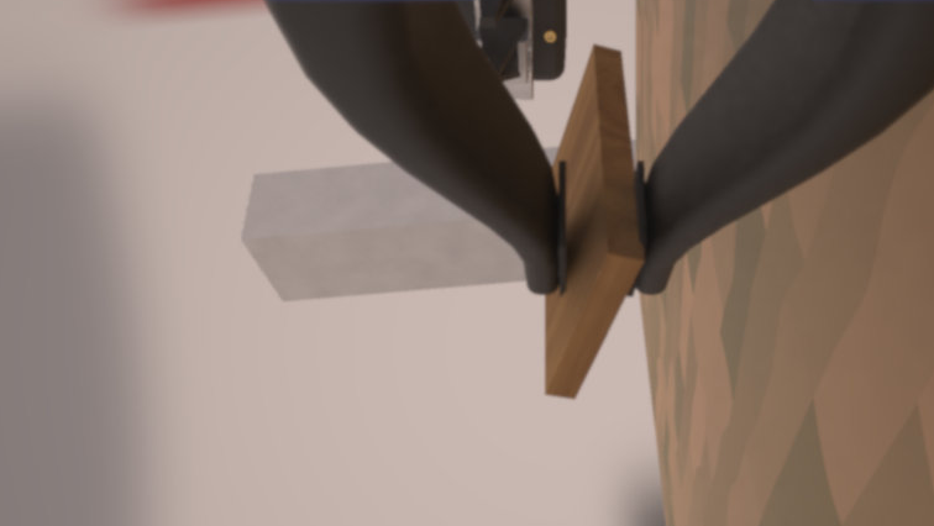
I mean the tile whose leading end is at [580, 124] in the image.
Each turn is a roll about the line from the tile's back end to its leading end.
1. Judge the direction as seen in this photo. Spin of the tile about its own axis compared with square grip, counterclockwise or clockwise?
Clockwise

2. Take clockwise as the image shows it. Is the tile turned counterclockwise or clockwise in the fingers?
Clockwise

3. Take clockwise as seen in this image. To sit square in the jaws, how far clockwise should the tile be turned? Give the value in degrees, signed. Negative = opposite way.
-16

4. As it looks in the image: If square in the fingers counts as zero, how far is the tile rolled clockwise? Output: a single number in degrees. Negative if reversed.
16
